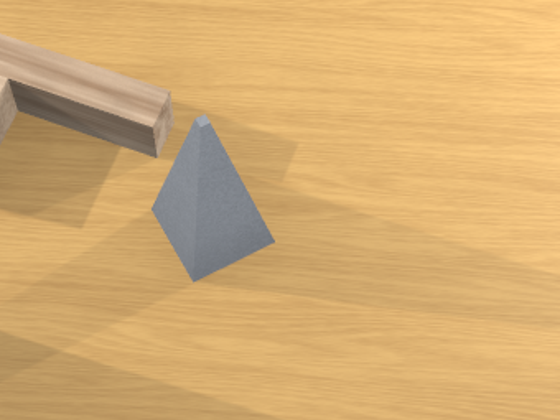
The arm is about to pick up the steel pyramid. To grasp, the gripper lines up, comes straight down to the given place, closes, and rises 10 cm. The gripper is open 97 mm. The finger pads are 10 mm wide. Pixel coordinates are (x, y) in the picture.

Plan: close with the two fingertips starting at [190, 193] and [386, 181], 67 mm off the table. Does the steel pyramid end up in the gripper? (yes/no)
no
